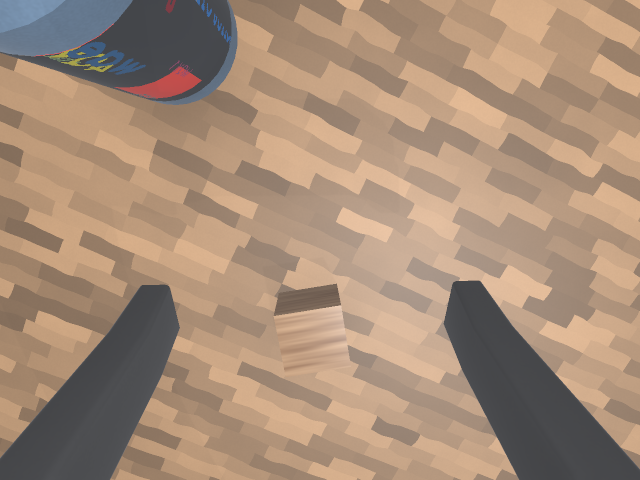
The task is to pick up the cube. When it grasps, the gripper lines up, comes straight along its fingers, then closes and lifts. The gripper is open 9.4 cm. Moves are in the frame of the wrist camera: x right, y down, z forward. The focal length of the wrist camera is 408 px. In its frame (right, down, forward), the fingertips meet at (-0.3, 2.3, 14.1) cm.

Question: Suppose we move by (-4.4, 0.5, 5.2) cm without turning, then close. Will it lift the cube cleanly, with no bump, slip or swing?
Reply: No.
